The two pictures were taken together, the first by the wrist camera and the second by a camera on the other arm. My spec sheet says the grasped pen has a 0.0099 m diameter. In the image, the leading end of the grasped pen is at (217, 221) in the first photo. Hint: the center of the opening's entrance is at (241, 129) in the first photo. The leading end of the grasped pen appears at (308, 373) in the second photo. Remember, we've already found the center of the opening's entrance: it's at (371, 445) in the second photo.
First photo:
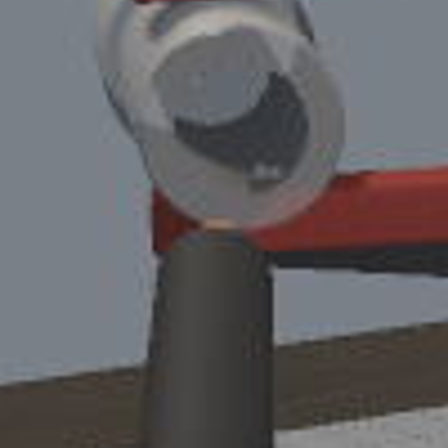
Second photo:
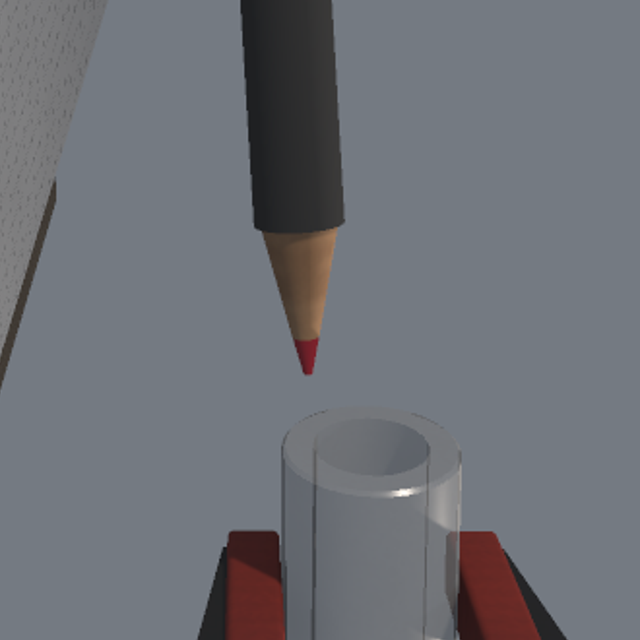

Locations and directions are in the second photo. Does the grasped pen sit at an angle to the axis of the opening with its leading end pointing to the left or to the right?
Right

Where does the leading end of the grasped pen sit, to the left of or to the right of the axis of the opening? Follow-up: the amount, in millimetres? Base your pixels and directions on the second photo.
Left, 6.9 mm

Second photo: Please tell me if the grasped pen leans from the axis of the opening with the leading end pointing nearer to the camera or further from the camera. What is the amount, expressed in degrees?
Nearer, 6°

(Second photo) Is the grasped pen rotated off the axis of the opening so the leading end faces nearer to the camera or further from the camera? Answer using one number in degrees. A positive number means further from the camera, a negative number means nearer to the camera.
-6

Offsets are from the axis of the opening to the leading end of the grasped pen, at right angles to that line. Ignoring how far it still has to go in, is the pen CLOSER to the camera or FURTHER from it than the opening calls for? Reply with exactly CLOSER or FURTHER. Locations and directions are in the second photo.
FURTHER

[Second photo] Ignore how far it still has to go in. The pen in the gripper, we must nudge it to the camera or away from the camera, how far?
To the camera, 2.8 mm.
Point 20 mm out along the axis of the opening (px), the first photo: (266, 180)
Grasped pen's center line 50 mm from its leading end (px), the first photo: (206, 437)
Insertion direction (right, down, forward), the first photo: [-0.01, -0.05, 1.00]
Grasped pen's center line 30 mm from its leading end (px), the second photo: (291, 100)
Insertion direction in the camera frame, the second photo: [0.00, 0.99, 0.15]
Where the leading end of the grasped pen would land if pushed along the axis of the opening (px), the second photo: (307, 430)
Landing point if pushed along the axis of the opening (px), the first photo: (210, 203)

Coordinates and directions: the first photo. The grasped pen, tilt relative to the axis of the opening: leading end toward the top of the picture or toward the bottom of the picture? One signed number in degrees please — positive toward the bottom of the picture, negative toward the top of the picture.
-4
